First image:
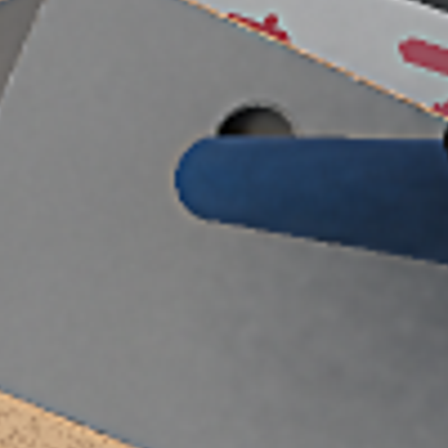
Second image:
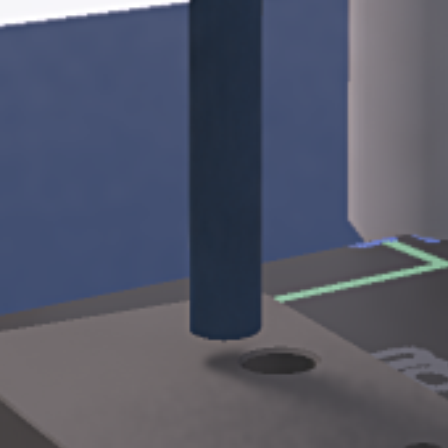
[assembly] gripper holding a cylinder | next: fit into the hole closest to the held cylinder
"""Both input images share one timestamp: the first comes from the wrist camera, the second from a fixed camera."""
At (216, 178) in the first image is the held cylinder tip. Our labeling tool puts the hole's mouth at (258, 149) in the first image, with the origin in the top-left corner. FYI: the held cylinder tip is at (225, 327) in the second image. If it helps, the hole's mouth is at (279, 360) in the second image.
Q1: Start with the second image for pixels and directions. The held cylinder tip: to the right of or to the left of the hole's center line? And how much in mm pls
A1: 6.6 mm left

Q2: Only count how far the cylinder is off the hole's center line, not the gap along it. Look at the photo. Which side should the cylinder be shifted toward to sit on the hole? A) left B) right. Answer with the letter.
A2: B

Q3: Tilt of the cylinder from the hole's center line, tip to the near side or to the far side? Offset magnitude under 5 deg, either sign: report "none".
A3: none

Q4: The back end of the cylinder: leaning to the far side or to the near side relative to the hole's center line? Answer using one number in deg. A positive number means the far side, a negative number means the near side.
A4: -2

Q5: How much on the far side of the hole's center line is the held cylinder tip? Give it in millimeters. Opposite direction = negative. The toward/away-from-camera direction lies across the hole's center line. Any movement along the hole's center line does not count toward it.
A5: +1.6

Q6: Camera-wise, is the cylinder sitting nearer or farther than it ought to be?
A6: farther

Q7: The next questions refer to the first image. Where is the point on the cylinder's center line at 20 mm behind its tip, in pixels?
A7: (314, 188)

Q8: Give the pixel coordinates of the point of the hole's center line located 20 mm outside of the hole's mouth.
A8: (354, 148)

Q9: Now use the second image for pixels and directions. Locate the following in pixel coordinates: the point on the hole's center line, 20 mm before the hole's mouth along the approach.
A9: (278, 204)

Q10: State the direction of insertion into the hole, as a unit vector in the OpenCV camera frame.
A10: [-0.01, 0.98, 0.22]

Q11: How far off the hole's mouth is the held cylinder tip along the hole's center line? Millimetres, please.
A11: 3.8 mm

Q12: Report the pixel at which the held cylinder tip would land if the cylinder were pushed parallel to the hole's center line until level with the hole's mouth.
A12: (225, 357)

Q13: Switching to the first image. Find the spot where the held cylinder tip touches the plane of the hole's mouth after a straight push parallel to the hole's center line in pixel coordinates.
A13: (202, 177)

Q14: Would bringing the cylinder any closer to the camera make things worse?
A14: Yes
